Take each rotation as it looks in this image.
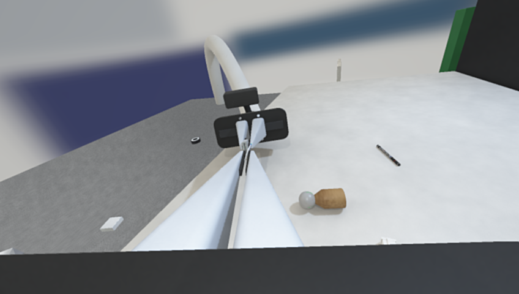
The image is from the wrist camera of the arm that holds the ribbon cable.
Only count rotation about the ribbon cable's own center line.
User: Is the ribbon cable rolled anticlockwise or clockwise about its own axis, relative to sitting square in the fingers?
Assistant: clockwise
